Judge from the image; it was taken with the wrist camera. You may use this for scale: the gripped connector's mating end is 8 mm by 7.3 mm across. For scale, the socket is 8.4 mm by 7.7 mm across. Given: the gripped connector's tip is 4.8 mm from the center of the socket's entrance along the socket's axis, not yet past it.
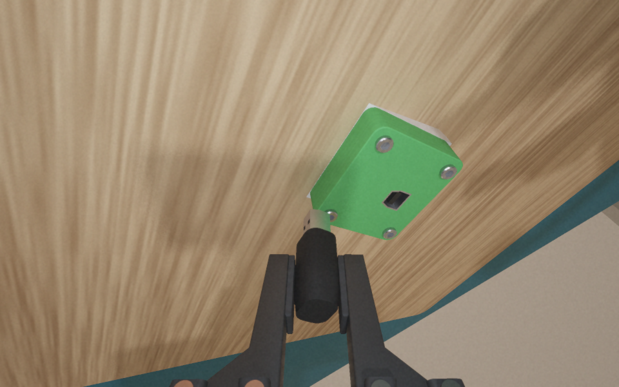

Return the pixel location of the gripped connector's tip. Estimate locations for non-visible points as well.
(315, 217)

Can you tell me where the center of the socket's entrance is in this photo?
(395, 199)

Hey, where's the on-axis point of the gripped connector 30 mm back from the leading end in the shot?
(316, 286)

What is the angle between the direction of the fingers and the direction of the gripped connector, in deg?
0°

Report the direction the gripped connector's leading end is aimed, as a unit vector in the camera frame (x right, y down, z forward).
[0.00, -0.65, 0.76]

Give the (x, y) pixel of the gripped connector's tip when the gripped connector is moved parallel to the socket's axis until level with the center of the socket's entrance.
(314, 207)

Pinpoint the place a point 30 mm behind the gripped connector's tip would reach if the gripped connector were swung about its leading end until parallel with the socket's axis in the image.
(329, 288)

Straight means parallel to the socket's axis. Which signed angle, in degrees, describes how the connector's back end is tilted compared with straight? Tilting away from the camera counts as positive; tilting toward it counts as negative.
-5°

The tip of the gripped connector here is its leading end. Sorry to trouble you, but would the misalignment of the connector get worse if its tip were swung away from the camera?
Yes

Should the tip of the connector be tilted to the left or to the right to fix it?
The tip should be tilted to the left.

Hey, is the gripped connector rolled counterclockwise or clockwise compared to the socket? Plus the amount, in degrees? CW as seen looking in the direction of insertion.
Counterclockwise, 2°
